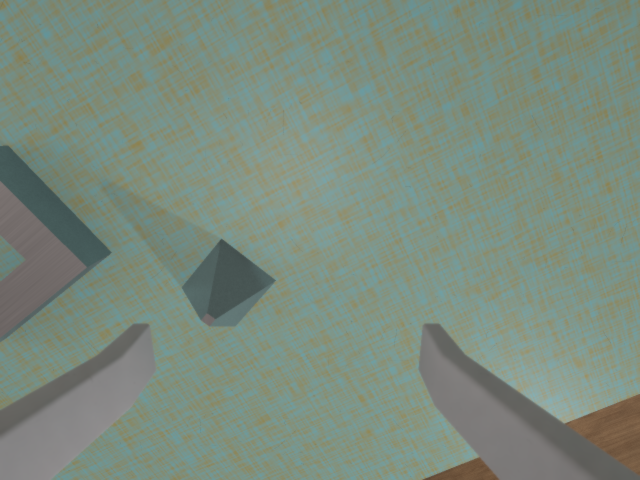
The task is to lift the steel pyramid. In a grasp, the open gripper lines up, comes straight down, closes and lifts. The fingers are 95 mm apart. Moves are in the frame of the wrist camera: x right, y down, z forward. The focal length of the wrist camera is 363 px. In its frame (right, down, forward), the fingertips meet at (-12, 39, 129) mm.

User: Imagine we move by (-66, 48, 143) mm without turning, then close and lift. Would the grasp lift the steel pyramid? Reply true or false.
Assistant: false
